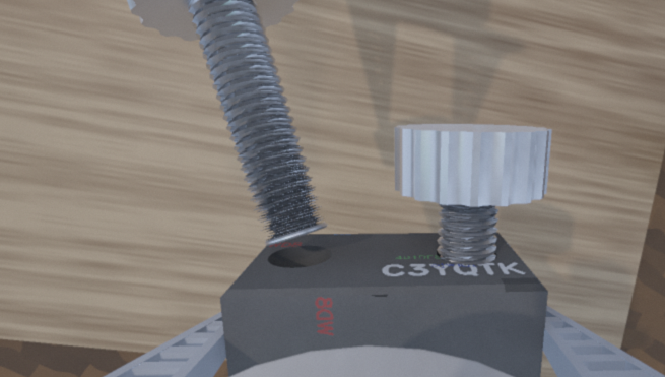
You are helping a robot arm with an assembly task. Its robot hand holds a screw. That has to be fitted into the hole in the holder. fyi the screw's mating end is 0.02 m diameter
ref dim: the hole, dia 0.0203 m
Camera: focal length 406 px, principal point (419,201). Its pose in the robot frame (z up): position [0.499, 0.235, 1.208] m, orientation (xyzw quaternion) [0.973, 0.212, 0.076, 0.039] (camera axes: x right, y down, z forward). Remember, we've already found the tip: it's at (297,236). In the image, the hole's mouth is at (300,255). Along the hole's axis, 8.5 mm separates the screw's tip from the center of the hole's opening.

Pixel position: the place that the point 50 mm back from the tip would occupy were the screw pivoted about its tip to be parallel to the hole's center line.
(287,66)
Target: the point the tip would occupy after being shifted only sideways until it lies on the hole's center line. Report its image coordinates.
(299,231)
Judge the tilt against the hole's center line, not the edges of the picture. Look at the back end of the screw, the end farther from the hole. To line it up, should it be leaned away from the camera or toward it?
Toward it
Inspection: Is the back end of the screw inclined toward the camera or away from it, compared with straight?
The back end is inclined 16.2° away from the camera.
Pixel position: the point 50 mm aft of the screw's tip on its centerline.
(247,80)
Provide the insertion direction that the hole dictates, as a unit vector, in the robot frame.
[0.42, -0.90, -0.12]
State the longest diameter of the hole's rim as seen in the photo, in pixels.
65 px
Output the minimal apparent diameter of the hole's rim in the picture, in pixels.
22 px
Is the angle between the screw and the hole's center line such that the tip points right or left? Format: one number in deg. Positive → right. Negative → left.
+13.9
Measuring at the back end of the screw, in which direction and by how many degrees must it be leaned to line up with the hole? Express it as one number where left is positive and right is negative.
-13.9°
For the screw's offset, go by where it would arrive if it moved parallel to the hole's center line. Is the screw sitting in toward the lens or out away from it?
in
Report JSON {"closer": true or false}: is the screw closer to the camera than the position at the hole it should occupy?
{"closer": true}
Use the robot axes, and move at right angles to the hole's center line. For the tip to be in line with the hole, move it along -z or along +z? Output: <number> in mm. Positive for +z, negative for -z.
-5.4
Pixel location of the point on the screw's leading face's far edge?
(299,234)
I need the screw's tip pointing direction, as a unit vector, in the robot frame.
[0.66, -0.74, 0.11]
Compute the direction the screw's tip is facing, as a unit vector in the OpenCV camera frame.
[0.30, 0.95, 0.03]
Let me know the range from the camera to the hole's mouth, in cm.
14.0 cm
